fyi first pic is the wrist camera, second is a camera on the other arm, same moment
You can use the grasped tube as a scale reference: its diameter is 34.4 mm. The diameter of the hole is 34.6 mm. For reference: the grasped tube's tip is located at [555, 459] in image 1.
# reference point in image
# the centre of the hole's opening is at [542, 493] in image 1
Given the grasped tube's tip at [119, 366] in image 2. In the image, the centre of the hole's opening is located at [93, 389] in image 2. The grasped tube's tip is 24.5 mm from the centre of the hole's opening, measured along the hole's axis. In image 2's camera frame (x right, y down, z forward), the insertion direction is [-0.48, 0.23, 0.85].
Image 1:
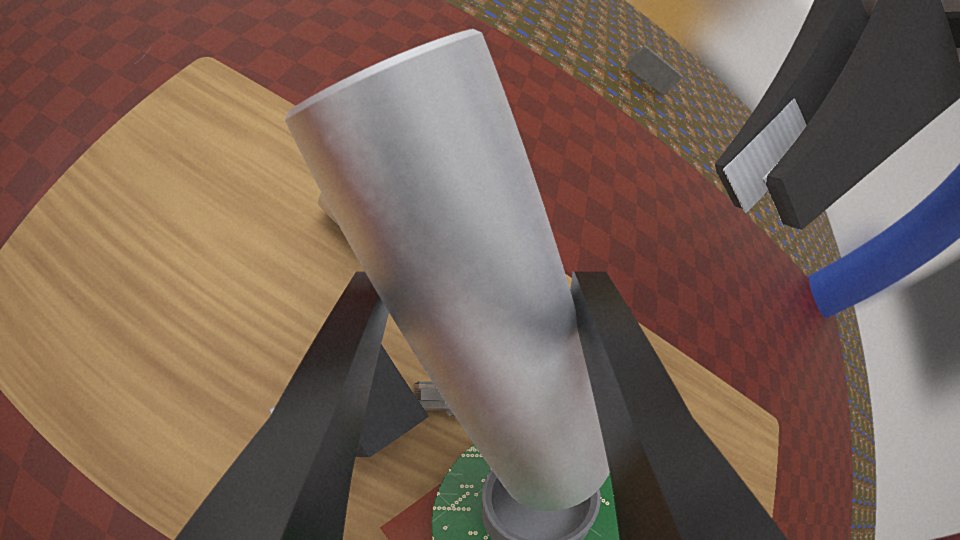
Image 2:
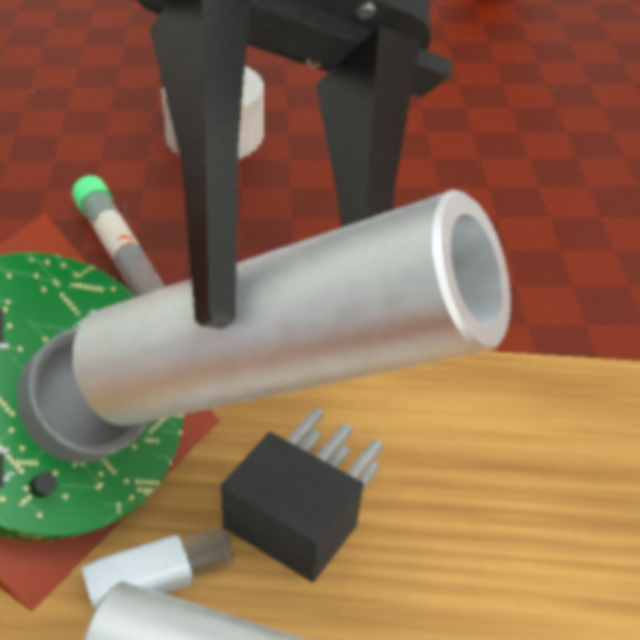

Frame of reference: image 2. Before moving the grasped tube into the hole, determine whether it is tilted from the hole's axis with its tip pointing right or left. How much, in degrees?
left, 20.6°
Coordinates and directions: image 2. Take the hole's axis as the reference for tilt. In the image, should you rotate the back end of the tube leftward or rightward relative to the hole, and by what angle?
Leftward, 20.6°
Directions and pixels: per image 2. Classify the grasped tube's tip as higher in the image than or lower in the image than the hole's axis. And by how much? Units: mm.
0 mm
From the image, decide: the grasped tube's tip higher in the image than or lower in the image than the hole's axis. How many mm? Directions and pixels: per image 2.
0 mm
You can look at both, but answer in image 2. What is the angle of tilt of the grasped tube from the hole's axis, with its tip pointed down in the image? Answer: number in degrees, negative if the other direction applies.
-1.2
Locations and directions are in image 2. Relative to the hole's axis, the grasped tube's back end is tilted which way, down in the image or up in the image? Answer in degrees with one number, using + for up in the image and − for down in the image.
-1.2
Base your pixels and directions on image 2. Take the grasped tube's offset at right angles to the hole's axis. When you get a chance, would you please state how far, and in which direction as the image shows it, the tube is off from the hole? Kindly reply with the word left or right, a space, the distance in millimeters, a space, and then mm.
left 1 mm
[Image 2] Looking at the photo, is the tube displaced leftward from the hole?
Yes
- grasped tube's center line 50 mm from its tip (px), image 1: [502, 344]
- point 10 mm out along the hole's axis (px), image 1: [545, 480]
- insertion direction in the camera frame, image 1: [0.00, 0.84, 0.54]
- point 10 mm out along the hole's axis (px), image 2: [105, 381]
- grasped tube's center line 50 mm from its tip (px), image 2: [253, 330]
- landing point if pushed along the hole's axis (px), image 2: [90, 388]
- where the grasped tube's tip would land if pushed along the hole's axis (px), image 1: [545, 494]
